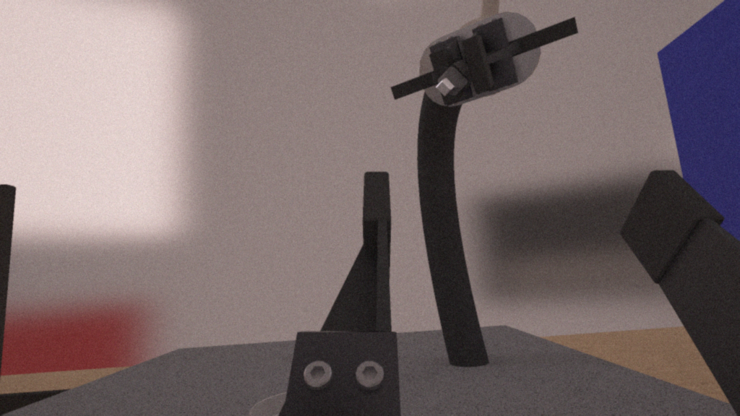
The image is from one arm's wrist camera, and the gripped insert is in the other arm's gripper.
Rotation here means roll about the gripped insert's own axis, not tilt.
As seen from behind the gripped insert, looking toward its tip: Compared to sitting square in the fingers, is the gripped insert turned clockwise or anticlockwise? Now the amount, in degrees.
clockwise, 27.3°
